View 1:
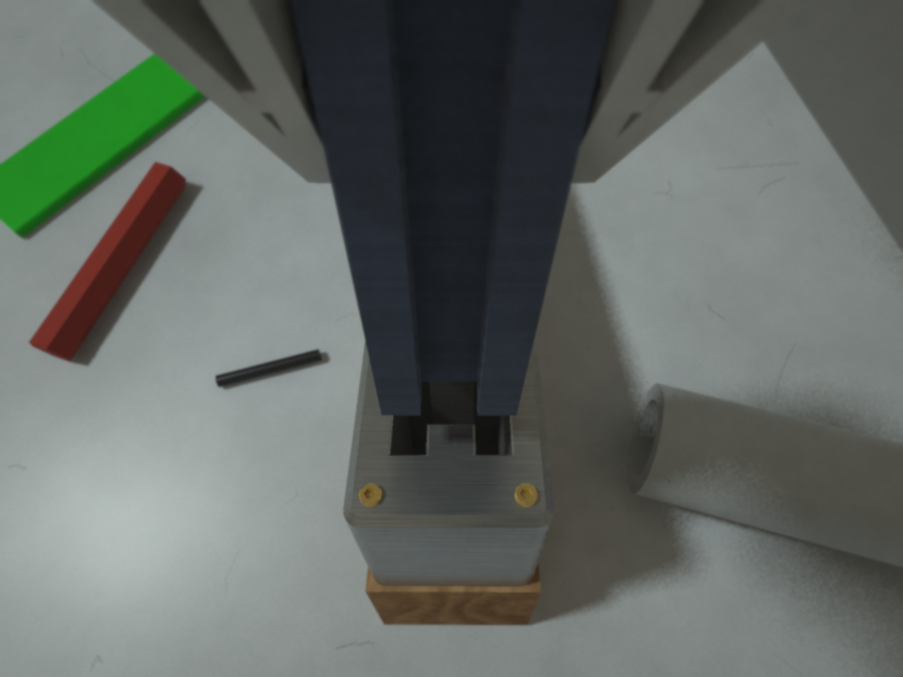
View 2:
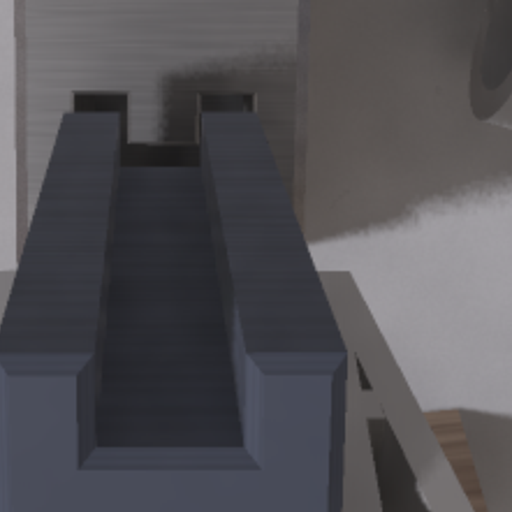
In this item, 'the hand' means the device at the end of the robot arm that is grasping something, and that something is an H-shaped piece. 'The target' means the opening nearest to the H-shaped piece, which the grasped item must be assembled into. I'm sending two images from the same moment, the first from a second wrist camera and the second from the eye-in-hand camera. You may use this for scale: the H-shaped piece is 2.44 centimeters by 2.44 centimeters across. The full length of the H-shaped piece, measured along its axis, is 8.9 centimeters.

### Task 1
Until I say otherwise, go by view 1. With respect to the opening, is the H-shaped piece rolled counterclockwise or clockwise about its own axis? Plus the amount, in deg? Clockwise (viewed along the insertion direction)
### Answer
0 deg
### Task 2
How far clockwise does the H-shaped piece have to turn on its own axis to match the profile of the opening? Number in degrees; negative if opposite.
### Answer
0
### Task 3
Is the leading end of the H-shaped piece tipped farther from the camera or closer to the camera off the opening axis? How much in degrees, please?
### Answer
Farther, 4 deg
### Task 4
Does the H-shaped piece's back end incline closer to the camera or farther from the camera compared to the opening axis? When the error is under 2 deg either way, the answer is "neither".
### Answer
Closer
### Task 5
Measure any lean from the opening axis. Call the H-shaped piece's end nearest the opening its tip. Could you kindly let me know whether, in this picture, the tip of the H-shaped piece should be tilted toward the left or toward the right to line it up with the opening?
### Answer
The tip should be tilted toward the right.
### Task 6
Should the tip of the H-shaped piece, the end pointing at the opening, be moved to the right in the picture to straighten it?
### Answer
Yes
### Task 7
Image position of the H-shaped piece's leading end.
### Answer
[449, 361]
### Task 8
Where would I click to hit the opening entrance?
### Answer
[451, 401]
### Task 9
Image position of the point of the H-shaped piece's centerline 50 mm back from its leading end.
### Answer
[450, 145]
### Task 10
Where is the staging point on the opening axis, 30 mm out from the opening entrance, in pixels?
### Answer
[447, 311]
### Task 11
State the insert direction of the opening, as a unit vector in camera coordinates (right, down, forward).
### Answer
[0.02, 0.61, 0.79]
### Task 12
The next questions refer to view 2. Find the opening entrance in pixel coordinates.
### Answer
[163, 183]
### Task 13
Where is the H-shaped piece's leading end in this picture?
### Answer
[160, 203]
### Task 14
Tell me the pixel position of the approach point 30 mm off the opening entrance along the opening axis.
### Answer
[157, 225]
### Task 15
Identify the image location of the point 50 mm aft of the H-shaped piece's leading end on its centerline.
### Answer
[164, 333]
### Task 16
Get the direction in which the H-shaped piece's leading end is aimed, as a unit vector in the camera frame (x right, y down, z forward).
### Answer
[-0.01, -0.26, 0.97]
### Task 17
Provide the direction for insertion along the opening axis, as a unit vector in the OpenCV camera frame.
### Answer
[0.02, -0.19, 0.98]
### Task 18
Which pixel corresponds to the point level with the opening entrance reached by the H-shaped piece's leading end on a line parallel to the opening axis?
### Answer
[162, 183]
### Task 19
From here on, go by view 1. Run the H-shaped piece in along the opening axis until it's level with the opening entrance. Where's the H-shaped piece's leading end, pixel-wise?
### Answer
[451, 401]
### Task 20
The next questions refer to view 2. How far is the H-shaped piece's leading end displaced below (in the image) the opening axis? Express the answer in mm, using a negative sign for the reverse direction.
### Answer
0.1
